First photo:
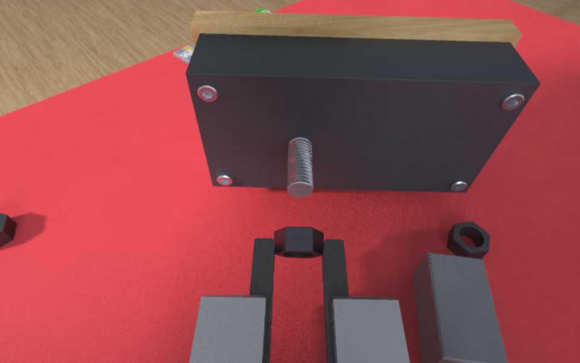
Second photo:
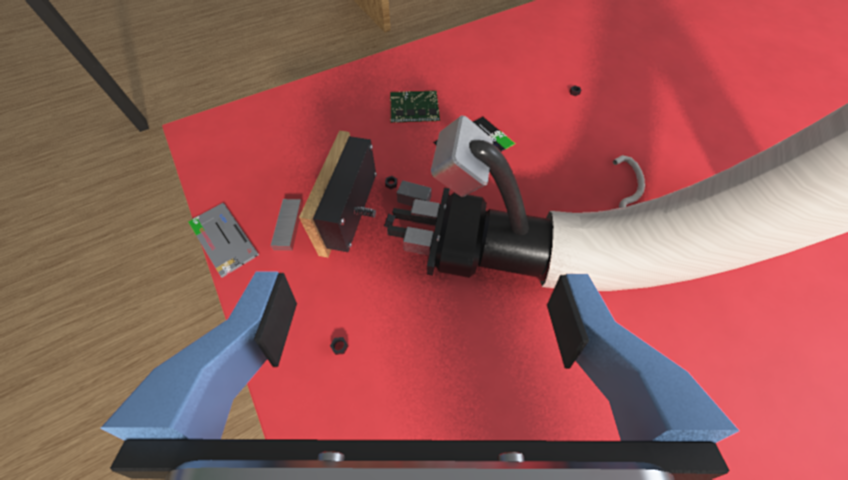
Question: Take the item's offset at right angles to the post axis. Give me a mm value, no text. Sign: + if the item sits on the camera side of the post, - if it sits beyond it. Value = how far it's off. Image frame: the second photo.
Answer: -5.9
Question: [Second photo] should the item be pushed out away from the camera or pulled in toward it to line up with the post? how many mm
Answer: pulled in toward the camera, 5.9 mm
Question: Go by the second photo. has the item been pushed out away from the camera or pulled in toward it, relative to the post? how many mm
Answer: pushed out away from the camera, 5.9 mm
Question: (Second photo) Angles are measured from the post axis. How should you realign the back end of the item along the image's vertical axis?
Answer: Tilt it up
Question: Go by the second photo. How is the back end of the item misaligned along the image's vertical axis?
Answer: Tilted down
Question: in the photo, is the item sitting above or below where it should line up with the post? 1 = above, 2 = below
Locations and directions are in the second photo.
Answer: 2
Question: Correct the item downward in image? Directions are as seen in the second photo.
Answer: No
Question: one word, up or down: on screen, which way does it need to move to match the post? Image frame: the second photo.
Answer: up
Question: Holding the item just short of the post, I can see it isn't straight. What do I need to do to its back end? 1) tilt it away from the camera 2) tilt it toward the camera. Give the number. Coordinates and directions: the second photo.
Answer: 2
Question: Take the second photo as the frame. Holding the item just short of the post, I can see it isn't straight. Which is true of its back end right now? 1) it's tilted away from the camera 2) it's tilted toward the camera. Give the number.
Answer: 1
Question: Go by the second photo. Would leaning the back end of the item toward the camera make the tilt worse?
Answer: No
